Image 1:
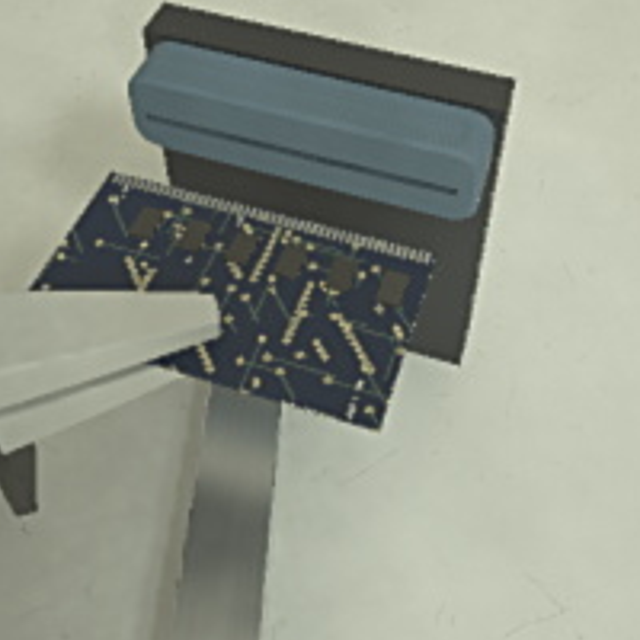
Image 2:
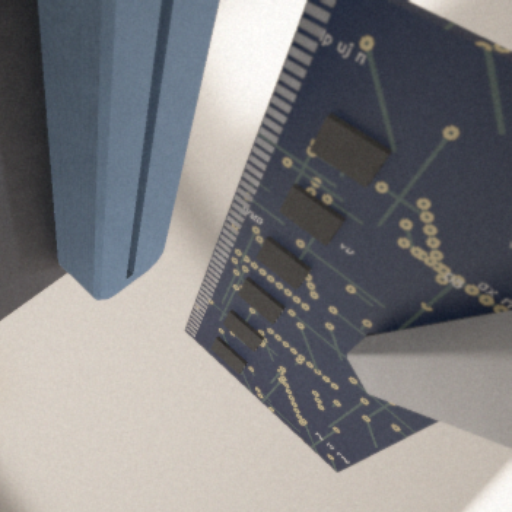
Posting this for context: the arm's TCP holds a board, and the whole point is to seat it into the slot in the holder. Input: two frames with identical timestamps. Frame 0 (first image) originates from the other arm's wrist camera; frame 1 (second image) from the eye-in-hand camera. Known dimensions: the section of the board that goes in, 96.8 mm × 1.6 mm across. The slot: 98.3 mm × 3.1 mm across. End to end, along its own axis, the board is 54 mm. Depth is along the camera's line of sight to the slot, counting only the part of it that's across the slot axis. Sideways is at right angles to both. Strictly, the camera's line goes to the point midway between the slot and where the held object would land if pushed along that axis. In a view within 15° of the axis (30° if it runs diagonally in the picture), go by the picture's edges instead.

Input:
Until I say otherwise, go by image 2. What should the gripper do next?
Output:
It's lined up and straight, so slide it straight in.

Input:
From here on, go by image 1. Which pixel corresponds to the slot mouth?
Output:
[296, 153]

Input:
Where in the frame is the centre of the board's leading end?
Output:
[268, 212]

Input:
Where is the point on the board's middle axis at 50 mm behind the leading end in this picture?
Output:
[192, 361]

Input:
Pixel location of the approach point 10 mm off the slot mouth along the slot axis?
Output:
[284, 177]

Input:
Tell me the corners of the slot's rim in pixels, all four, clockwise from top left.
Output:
[149, 114], [453, 188], [452, 195], [150, 121]

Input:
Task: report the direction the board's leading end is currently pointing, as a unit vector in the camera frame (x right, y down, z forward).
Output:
[0.29, -0.66, 0.70]

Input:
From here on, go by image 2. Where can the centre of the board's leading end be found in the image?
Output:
[226, 219]

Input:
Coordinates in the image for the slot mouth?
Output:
[146, 154]

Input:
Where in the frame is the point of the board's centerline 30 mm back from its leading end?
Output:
[348, 314]

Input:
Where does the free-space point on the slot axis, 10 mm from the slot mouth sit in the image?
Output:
[178, 179]

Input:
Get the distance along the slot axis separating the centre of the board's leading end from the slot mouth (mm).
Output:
24.1 mm

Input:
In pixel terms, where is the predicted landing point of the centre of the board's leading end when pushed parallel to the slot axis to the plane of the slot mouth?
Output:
[146, 155]

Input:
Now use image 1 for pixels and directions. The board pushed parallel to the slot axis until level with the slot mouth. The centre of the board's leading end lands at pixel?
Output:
[298, 154]

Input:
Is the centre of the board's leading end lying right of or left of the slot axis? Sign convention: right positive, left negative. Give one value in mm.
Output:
0.5
